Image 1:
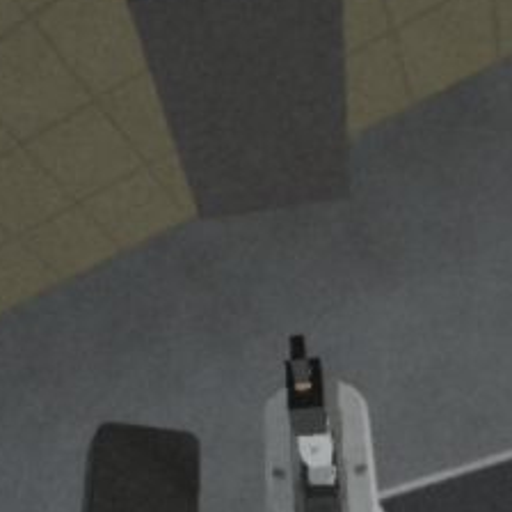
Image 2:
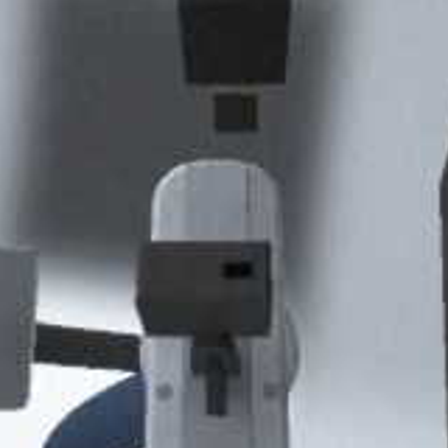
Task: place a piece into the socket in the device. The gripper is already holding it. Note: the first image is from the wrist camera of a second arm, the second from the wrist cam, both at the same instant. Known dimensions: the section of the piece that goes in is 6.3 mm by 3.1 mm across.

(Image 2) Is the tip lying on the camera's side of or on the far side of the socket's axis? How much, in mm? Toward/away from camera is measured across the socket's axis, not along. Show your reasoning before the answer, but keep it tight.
Image 2: tip at (235, 125), socket at (237, 270)
Image 1: tip at (297, 347), socket at (266, 72)
Let g be the gap along the axis, d the offset away from image 2's camera, and s the offset to the right in image 2
s ≈ -0.1 mm
In image 2 it looks 21.8 mm out along the axis: 0.38 g + 0.93 d = 21.8
In image 1 it looks 51.7 mm out along the axis: 0.81 g + 0.04 d - 0.59 s = 51.7
Solving: g = 63.9 mm, d = -2.7 mm
Answer: Camera's side, 2.7 mm
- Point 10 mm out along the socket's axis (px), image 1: (276, 138)
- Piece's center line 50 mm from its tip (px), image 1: (314, 439)
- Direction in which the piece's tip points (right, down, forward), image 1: [-0.19, -0.45, -0.87]
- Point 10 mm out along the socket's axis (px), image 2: (237, 252)
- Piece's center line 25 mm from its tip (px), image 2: (234, 15)
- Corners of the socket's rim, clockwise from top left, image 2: (221, 262), (253, 262), (254, 278), (222, 279)
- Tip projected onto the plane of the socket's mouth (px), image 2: (237, 281)
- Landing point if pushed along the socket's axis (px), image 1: (245, 76)
